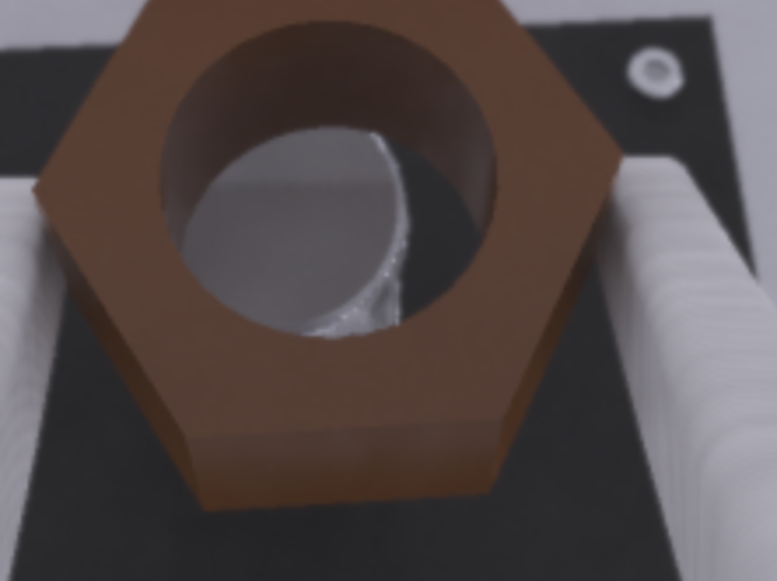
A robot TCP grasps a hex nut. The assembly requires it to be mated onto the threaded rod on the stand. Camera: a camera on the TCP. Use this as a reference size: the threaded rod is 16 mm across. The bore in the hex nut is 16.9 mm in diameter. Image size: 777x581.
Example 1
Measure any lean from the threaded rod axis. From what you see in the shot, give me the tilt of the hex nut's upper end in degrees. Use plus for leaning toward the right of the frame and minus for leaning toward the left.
-2°
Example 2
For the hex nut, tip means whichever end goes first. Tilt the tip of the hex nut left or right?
Left
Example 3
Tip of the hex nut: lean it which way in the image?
Left
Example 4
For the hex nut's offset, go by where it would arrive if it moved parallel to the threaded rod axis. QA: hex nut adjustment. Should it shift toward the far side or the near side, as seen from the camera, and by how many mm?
Far side, 5 mm
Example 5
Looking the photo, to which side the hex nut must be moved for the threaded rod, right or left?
Left
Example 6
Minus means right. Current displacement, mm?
-3 mm
